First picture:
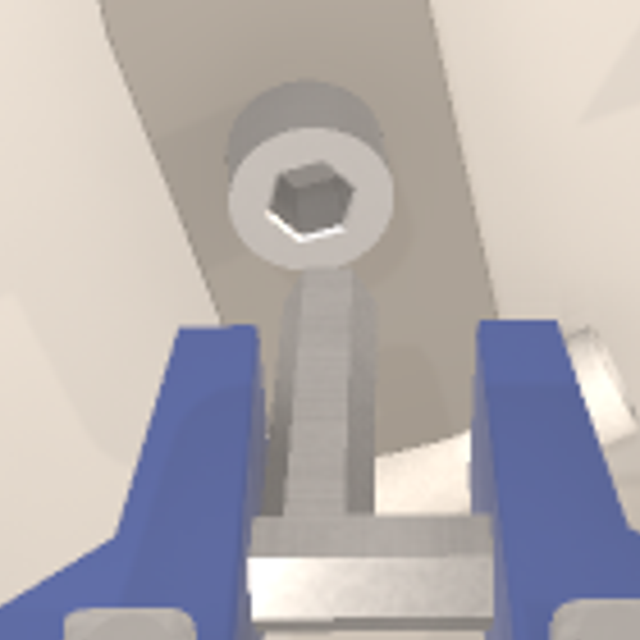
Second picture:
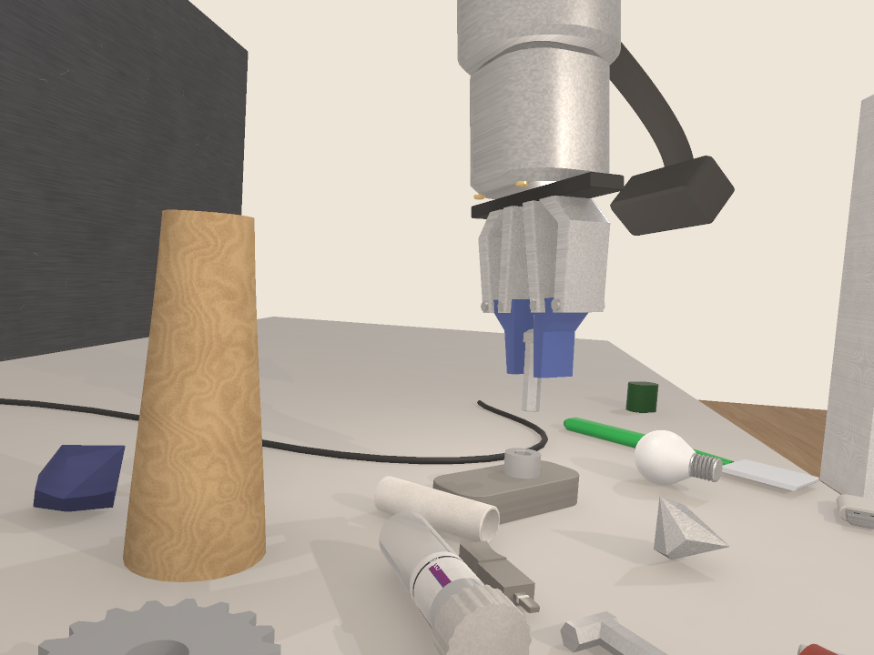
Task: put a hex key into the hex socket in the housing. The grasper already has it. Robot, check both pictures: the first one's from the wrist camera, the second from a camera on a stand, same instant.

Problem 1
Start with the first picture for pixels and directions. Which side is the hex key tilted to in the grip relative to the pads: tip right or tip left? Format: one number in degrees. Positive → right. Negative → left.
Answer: 1
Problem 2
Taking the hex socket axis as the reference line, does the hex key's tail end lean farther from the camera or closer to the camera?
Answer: closer
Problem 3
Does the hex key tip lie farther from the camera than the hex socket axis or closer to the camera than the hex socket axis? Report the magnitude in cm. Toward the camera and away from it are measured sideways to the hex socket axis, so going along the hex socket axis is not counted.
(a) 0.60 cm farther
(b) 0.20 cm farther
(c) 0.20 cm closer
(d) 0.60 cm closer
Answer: c
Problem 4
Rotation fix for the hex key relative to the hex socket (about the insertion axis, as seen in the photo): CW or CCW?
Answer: CCW
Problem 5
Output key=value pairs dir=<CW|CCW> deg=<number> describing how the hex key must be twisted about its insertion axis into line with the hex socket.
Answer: dir=CCW deg=13
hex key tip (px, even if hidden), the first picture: (330,299)
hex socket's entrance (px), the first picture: (311,202)
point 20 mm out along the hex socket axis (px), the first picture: (327,328)
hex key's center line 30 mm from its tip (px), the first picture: (316,548)
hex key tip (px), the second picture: (530,411)
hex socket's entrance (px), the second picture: (523,452)
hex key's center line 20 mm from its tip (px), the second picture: (533,365)
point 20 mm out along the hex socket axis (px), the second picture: (526,408)
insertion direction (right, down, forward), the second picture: [-0.06, 0.99, 0.08]
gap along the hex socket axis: 1.86 cm
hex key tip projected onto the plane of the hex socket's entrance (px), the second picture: (527,452)
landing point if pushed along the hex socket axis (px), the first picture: (315,183)
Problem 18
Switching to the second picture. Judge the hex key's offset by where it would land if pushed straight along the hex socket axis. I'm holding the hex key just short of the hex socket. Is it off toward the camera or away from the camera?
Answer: It's off away from the camera.
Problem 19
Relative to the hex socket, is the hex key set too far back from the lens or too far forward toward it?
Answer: Too far back from the lens, 0.8 mm.
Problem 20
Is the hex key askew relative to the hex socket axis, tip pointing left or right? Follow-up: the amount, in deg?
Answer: right, 1 degree
